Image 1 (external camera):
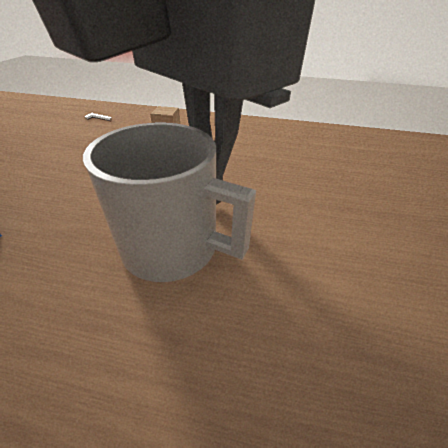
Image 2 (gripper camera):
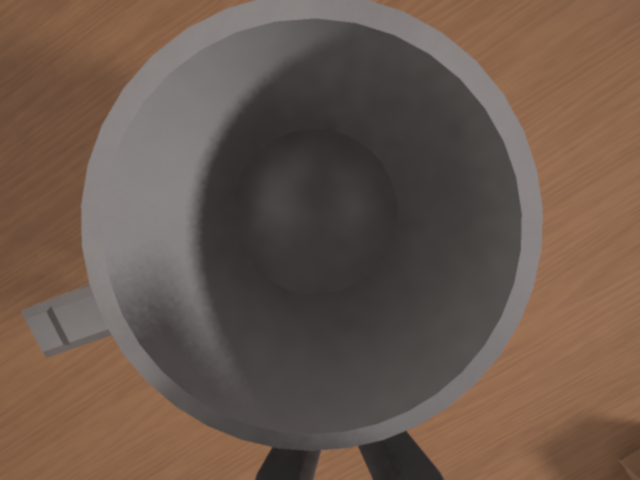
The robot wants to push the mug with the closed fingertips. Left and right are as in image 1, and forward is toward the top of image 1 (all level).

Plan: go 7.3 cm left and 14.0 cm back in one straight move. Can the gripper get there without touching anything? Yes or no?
No
